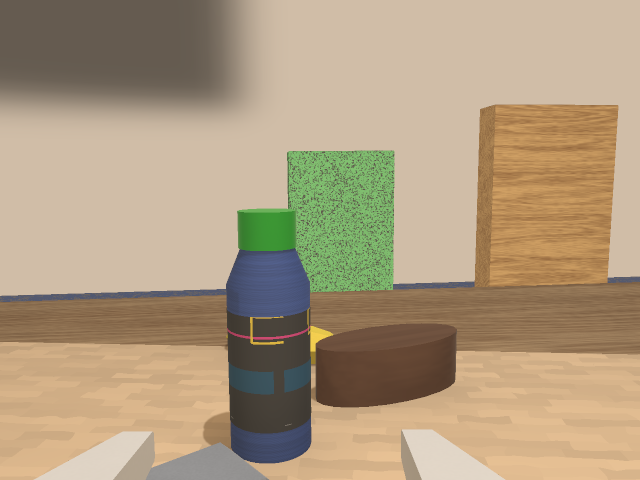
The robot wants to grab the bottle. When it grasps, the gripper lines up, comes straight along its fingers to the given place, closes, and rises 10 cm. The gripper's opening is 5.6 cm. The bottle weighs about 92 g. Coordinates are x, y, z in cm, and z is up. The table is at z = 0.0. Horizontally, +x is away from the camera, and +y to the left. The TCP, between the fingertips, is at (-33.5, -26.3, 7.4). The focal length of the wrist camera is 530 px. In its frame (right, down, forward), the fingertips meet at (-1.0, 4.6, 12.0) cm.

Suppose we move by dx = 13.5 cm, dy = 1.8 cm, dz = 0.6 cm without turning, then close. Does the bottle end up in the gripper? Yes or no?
Yes

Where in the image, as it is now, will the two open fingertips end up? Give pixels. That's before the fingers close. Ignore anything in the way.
(204, 288) and (321, 287)

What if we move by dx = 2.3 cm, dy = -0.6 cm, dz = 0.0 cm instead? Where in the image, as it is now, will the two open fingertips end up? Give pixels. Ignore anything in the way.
(202, 400) and (409, 399)

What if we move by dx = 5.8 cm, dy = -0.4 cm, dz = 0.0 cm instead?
(218, 356) and (385, 355)

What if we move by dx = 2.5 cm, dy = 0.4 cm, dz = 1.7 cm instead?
(164, 340) and (372, 338)
